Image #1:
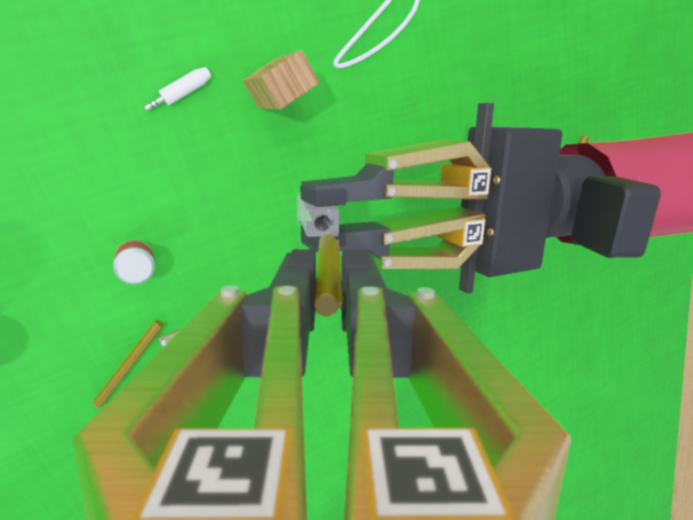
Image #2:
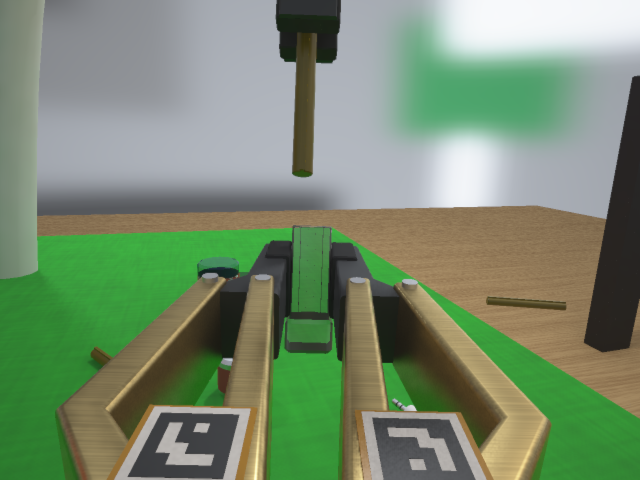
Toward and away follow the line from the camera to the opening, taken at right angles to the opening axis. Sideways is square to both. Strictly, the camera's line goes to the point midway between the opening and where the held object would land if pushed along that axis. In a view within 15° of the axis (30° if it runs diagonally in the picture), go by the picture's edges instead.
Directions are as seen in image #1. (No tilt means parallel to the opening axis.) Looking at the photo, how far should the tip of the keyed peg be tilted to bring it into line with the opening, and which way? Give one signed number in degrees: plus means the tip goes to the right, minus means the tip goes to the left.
-7°
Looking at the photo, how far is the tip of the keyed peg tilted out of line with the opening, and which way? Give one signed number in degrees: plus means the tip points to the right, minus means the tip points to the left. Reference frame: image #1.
7°
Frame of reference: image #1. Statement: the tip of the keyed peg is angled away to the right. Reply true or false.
true
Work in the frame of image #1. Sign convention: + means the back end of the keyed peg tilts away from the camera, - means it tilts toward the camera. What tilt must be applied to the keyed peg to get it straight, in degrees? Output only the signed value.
+4
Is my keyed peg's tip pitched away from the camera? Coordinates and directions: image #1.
Yes.
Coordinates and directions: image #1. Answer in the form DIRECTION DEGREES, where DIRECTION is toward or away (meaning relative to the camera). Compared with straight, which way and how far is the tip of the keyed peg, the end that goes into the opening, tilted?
away 4
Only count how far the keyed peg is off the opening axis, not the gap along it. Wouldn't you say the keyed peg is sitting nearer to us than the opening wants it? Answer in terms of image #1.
No
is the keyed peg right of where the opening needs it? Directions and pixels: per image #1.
no
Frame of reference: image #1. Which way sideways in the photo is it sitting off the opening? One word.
left
